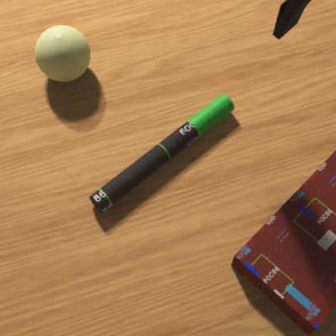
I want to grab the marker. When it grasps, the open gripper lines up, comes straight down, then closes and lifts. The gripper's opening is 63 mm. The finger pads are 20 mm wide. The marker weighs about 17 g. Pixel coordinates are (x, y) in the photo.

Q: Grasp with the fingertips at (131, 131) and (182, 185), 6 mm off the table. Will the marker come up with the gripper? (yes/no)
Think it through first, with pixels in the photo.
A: Way in: clear.
The fingers overlap it by 10 mm from their tips.
Width at the pads: 15 mm
Once gripped, the pads press on it head-on.
Weight: about 17 g
Center of mass: (164, 151), 8 mm horizontally from the middle of where it's gripped
The pads can hold that.
Answer: yes
